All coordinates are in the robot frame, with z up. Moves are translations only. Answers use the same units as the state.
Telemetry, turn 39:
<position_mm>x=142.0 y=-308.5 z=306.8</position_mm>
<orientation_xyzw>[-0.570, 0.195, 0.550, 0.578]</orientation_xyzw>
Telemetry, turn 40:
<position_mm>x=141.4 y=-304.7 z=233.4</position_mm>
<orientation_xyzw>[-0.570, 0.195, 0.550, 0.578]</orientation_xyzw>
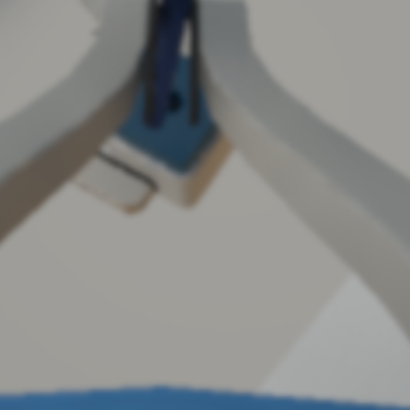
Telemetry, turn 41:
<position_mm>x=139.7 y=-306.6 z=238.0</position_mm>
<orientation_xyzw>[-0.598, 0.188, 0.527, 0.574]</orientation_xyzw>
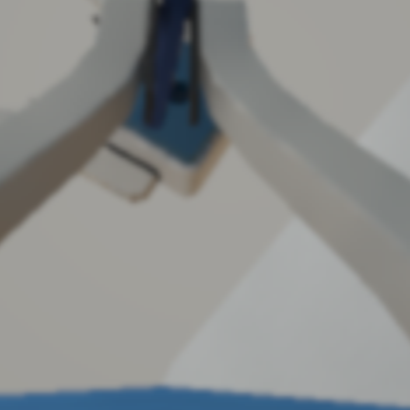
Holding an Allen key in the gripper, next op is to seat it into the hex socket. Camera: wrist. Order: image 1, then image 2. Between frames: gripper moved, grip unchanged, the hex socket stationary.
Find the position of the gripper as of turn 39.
x=142.0 y=-308.5 z=306.8

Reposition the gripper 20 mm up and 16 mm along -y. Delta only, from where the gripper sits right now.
x=0.0 y=-16.0 z=20.0
